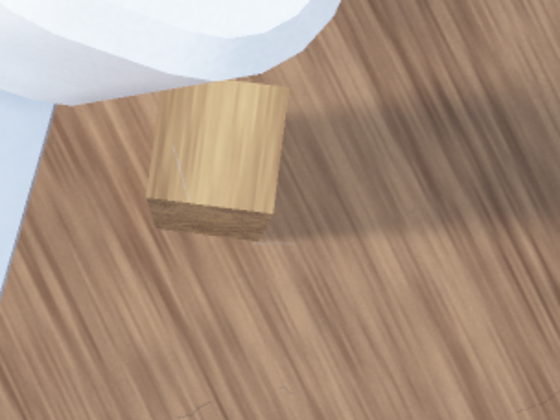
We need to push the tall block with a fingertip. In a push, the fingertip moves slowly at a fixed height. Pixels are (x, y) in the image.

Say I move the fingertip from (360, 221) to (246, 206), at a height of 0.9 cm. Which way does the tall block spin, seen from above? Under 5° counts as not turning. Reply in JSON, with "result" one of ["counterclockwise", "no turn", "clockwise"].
{"result": "clockwise"}
